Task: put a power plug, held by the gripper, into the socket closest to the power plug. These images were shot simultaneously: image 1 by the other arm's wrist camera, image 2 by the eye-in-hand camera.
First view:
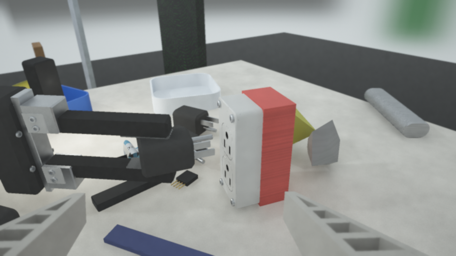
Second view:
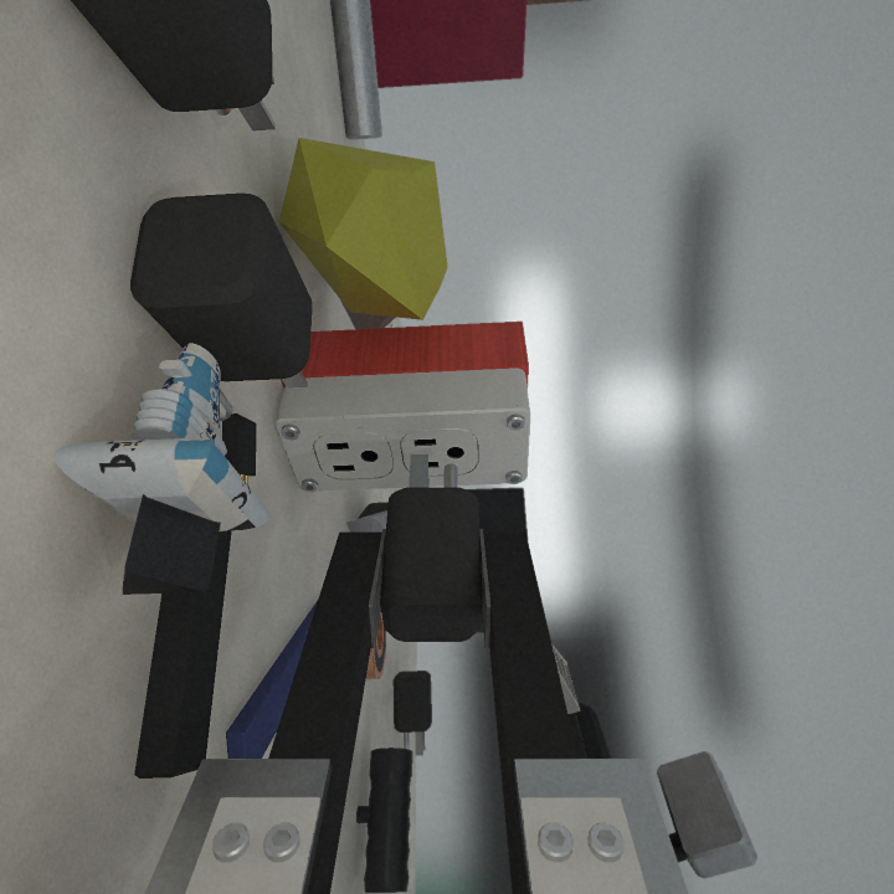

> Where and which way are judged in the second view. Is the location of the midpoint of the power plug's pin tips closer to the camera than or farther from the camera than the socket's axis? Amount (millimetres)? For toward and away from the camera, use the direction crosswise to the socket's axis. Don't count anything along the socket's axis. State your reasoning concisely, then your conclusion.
The second view: tip at (434,466), socket at (440,453)
The first view: tip at (212,142), socket at (226,141)
Let g be the gap along the axis, d the offset away from the second view's camera, and s the offset to the right in the second view
s ≈ -2.0 mm
In the second view it looks 4.9 mm out along the axis: 0.74 g + 0.67 d = 4.9
In the first view it looks 12.3 mm out along the axis: 0.96 g - 0.23 d - 0.17 s = 12.3
Solving: g = 11.2 mm, d = -5.1 mm
Answer: 5.1 mm closer
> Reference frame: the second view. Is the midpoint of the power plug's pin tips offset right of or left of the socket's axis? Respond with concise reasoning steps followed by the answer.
Tip at (434,466), socket at (440,453)
Gap along the axis ≈ 11.2 mm
Pushed straight in, it lands at (434,444)
Its miss has a component of 5.2 px left
Scale that way ≈ 2.66 px/mm
Offset = 5.2 / 2.66 = 2.0 mm
Answer: left
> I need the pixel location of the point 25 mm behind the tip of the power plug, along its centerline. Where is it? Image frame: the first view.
(183,147)
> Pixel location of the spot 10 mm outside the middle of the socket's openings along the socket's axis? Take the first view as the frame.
(215,143)
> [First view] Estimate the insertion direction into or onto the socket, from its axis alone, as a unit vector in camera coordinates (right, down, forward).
[0.94, -0.16, 0.29]
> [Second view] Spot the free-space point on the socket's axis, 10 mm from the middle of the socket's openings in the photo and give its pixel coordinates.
(439,473)
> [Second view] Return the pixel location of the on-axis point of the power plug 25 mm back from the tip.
(433,524)
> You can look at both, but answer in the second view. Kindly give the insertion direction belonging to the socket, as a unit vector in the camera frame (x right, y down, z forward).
[0.00, -0.74, 0.68]
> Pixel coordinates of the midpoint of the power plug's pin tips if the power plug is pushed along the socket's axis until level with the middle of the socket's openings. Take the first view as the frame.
(224,140)
